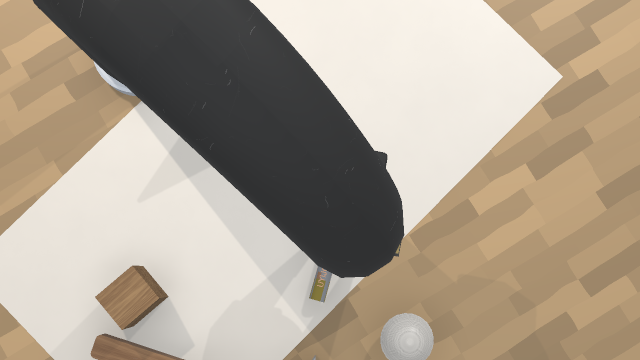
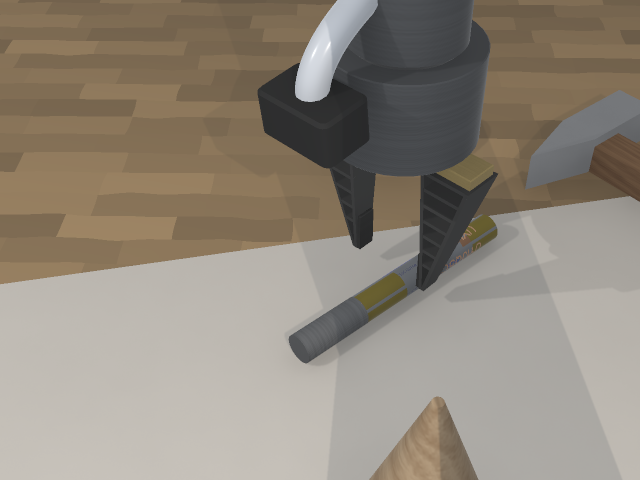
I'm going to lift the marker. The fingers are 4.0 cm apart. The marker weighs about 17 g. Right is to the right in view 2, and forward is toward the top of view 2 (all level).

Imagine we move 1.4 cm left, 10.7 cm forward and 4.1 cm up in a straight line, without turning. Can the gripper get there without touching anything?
Yes.
